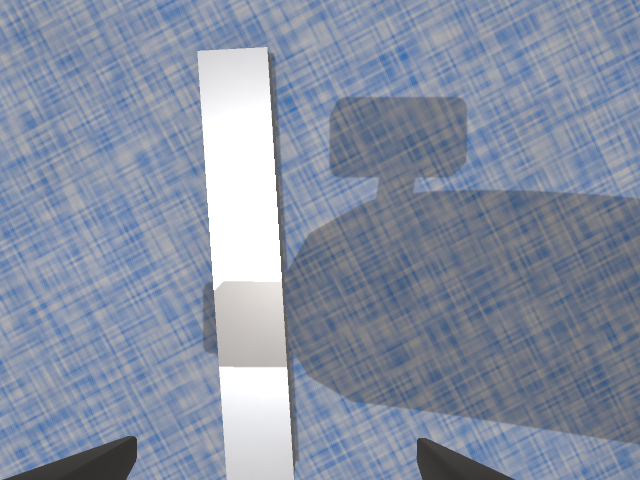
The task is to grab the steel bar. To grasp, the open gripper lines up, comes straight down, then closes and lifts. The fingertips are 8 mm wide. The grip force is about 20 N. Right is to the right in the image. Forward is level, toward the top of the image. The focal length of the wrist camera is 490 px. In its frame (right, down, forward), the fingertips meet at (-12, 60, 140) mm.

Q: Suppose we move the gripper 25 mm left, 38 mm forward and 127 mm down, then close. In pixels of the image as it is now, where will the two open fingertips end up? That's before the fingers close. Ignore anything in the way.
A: (174, 267) and (322, 269)

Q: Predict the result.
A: It's held firmly, and lifts cleanly.

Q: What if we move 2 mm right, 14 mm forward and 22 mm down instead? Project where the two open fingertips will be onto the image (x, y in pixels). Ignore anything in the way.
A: (164, 374) and (408, 376)

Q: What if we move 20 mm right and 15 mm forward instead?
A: (208, 394) and (488, 396)
